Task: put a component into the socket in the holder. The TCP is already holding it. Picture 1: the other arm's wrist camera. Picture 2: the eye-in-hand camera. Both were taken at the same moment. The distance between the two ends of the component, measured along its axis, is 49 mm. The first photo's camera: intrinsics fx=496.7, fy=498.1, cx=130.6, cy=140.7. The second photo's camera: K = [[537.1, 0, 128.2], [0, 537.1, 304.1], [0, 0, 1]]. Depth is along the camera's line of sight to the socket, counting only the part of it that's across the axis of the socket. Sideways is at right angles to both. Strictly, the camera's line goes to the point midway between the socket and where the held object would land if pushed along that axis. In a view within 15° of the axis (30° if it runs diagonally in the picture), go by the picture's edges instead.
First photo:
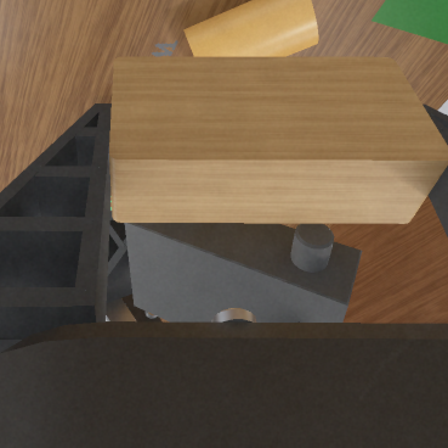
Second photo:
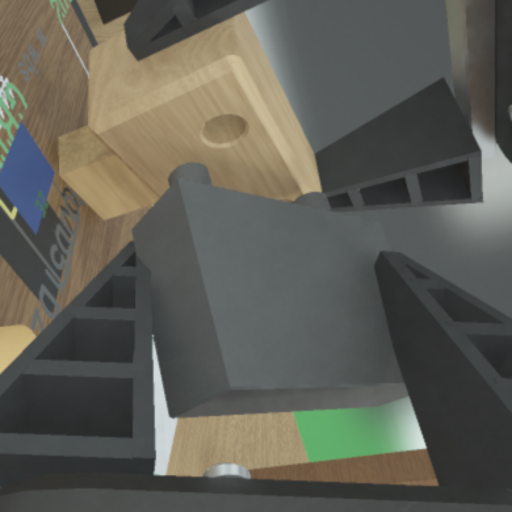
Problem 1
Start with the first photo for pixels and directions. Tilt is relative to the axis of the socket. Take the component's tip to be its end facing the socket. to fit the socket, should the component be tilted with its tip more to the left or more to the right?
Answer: right
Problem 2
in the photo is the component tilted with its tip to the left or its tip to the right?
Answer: left
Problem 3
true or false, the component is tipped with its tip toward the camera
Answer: false
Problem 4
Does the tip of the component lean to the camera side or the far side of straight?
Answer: It leans to the far side, by 5°.
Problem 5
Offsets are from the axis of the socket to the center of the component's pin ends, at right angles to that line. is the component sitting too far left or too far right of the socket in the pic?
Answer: too far left
